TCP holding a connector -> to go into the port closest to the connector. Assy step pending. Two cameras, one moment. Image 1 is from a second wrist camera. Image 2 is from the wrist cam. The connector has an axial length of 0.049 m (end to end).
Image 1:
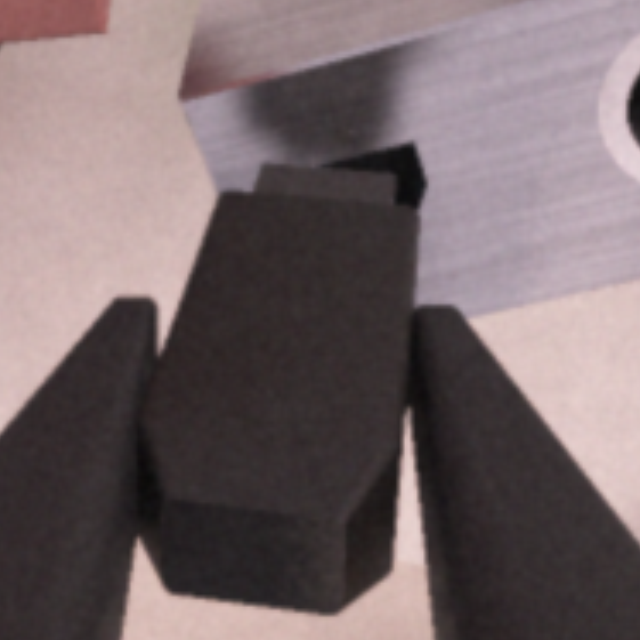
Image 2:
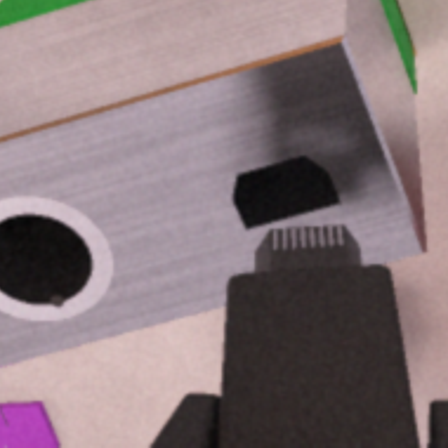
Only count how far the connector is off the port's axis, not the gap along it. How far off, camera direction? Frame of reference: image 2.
2.8 mm too far from the camera.

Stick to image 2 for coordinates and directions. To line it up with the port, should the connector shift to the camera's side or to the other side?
the camera's side

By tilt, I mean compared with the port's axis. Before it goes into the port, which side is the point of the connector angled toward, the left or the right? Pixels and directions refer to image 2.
It's angled toward the left.

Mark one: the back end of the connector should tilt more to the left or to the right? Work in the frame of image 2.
left

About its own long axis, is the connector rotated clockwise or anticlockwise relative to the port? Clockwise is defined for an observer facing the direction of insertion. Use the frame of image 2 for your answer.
clockwise

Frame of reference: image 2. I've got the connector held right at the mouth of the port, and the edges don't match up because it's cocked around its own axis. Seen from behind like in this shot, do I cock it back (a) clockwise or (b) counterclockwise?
b

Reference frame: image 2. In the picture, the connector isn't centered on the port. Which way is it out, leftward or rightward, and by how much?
Rightward, 4.3 mm

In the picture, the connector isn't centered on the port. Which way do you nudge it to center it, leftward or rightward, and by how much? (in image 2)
Leftward, 4.3 mm

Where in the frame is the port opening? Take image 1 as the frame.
(363, 192)

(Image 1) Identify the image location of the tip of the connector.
(327, 203)

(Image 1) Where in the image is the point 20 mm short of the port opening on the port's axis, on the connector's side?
(366, 301)

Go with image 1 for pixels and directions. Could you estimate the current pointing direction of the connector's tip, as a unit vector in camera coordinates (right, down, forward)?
[0.16, -0.37, 0.91]

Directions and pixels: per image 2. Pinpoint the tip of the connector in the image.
(307, 252)

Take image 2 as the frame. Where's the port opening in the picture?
(282, 191)

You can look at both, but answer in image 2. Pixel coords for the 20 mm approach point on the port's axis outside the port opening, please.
(266, 301)

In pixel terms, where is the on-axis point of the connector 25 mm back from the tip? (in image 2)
(316, 423)

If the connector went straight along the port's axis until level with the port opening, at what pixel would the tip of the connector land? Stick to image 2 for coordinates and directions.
(311, 211)

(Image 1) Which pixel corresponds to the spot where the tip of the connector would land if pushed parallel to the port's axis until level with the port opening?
(327, 164)

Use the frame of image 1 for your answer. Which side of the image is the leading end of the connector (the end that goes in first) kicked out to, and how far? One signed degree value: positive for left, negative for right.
-5.7°

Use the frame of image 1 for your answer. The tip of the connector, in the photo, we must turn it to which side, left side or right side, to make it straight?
left
